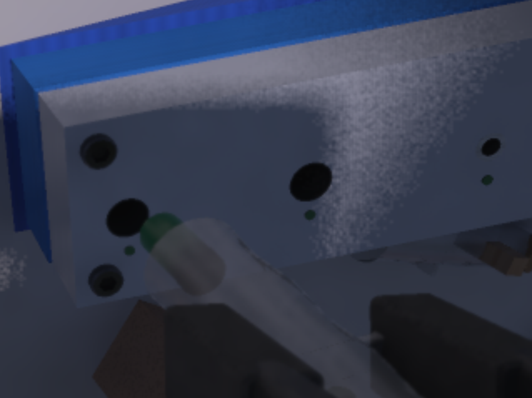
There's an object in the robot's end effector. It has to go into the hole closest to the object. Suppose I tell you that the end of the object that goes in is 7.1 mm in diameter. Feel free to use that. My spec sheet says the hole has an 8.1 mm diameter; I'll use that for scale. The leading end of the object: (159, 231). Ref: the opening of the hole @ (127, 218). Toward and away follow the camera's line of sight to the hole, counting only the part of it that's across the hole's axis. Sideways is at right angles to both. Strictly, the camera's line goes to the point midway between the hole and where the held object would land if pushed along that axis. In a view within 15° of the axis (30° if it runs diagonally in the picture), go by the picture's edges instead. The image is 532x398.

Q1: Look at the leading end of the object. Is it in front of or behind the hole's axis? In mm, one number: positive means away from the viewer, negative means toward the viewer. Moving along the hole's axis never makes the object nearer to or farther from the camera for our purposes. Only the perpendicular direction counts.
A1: -8.6
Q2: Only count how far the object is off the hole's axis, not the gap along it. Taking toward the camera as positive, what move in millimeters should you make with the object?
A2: -8.6 mm
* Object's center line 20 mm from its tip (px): (235, 305)
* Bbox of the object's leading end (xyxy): [138, 211, 179, 250]
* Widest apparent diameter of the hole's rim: 46 px
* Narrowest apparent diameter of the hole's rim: 37 px
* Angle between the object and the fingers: 22°
